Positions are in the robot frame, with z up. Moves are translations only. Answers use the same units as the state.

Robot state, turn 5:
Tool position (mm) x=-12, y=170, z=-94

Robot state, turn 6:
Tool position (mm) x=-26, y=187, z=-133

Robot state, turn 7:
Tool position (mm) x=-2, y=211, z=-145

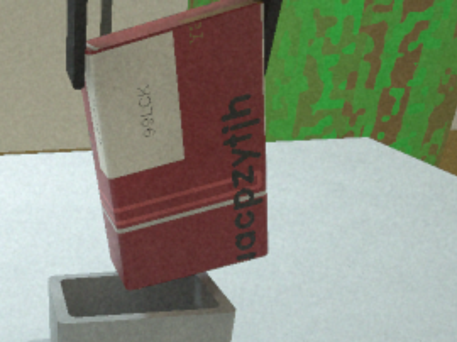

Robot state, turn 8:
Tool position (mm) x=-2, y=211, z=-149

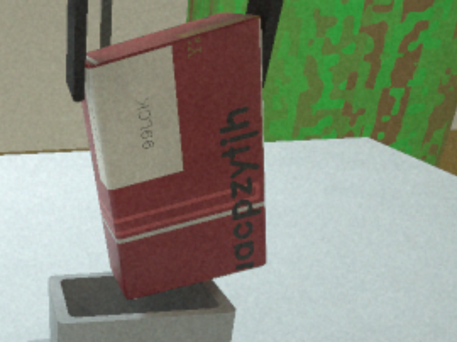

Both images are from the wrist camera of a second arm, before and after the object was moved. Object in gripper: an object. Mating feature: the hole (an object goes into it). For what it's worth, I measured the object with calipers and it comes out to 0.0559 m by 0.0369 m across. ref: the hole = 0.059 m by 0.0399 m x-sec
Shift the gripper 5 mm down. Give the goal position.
x=-2, y=211, z=-154
